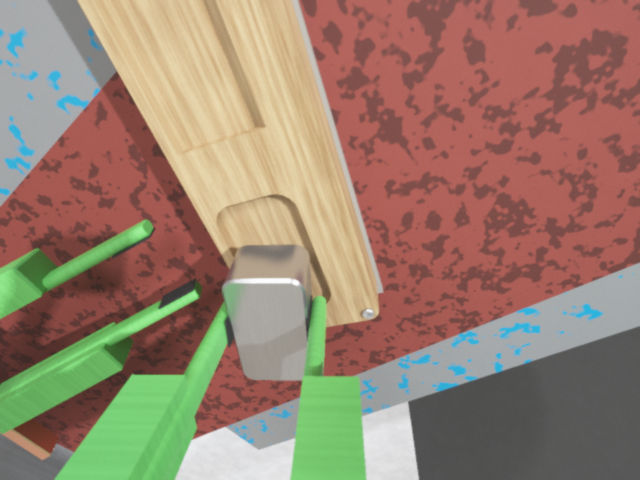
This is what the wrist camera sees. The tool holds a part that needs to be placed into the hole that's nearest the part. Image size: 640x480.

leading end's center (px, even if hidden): (278, 296)
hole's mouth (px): (276, 261)
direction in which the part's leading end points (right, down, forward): [0.04, -0.55, 0.84]
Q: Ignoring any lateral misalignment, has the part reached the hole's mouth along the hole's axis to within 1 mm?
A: no
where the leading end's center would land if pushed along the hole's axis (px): (282, 281)
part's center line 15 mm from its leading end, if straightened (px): (272, 320)
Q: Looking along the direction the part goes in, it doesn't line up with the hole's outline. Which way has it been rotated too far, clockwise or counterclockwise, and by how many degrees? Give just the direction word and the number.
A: clockwise 15.4
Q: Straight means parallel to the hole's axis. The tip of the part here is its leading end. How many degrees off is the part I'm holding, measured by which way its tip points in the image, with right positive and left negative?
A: -2.1°
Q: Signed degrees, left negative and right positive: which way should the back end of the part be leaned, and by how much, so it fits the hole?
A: -2.1°
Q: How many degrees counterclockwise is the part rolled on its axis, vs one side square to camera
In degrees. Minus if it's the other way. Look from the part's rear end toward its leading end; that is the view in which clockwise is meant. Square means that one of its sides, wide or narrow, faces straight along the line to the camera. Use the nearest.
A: 14.6
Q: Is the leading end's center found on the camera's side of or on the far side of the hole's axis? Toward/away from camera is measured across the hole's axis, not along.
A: far side
